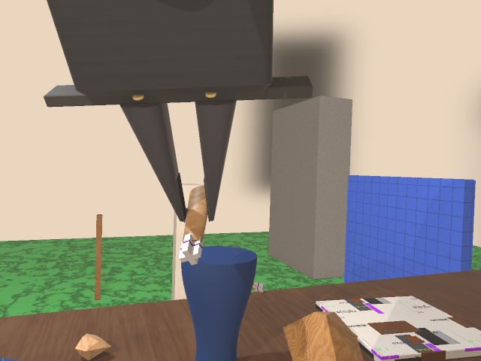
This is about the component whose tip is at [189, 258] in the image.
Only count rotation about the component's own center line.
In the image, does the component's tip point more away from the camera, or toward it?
Toward

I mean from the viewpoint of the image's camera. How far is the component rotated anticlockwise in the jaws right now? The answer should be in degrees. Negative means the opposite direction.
20
